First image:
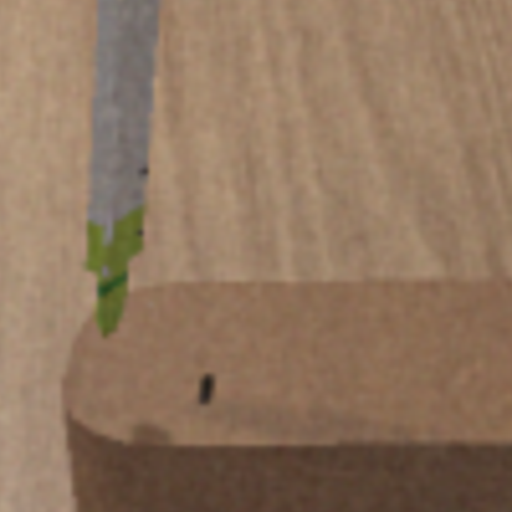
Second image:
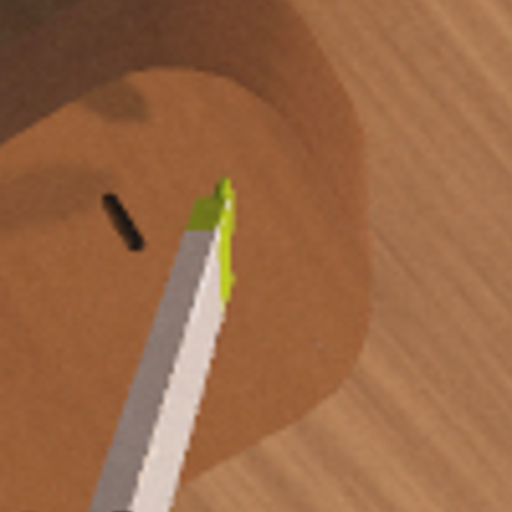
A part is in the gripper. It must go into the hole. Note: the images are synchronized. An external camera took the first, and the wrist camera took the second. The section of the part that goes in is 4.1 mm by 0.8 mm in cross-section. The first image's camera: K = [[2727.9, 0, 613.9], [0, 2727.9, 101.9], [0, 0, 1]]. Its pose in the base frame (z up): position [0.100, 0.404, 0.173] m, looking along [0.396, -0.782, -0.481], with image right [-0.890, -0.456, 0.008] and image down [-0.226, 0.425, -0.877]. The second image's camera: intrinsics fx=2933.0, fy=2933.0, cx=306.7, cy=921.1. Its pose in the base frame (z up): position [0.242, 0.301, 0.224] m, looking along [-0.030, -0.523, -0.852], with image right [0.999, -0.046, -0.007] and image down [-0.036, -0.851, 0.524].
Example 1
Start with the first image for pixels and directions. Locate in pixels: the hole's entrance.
[207, 388]

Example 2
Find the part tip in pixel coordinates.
[109, 333]

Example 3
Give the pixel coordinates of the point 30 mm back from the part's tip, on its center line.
[127, 34]

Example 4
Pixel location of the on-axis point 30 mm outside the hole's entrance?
[184, 98]

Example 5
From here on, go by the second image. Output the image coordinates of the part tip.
[229, 192]

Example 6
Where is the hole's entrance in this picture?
[121, 223]

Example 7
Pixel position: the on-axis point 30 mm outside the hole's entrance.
[90, 386]

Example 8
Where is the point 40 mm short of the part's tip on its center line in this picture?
[138, 485]

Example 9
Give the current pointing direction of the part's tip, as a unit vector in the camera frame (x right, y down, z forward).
[0.10, -0.60, 0.80]

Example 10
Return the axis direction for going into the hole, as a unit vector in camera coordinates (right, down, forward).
[0.01, -0.52, 0.85]

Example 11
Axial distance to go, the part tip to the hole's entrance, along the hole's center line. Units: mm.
5.7 mm

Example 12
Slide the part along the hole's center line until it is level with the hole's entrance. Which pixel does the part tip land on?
[231, 165]

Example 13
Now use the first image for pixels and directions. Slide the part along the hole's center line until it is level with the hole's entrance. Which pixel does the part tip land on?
[114, 386]

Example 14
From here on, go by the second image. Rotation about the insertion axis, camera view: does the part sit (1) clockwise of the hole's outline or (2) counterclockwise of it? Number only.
1

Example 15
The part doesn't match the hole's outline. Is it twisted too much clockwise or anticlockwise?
clockwise

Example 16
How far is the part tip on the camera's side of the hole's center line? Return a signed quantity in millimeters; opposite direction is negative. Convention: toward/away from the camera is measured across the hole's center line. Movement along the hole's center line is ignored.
+5.1

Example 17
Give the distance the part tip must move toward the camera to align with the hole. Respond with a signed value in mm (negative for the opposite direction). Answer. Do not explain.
-5.1

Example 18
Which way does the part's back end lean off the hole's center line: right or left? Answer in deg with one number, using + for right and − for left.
-5

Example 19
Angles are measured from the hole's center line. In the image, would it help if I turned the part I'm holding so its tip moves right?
No

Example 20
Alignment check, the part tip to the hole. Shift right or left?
Left

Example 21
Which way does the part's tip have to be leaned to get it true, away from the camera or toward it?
Away

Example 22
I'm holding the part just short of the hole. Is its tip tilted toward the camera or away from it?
Toward the camera.

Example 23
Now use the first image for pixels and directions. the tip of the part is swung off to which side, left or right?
left
